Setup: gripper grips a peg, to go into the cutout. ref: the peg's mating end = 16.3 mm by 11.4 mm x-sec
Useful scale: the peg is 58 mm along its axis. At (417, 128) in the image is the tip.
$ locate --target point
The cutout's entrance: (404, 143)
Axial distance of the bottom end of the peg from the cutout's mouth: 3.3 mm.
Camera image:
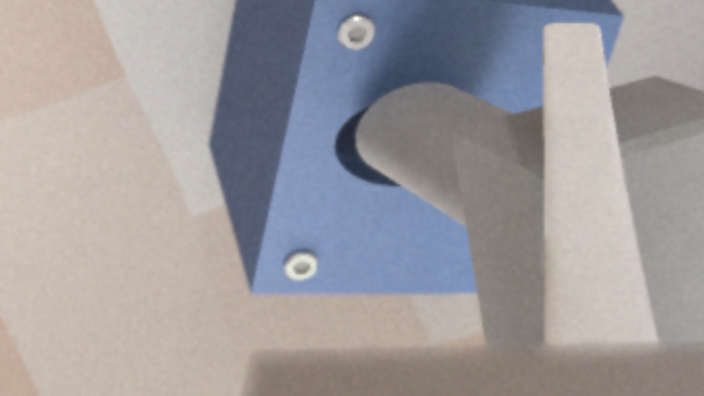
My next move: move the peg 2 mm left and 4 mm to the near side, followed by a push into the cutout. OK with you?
Not yet. That move goes the wrong way. Swing the peg's back end 14° left and 16° to the far side, pivoting on its tip. Turn it 17° clockwise, as seen from its back end. Move the peg 2 mm left and 4 mm to the far side. Then slide it straight in.

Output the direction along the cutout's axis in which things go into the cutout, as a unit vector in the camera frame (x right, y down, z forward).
[-0.37, -0.56, 0.74]

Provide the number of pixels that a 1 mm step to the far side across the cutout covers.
6.2

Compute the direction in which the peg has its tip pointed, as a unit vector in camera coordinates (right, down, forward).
[-0.49, -0.22, 0.84]

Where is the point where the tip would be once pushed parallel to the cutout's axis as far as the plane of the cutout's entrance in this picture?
(410, 114)

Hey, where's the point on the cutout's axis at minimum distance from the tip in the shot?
(411, 157)

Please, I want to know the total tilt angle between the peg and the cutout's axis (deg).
21°
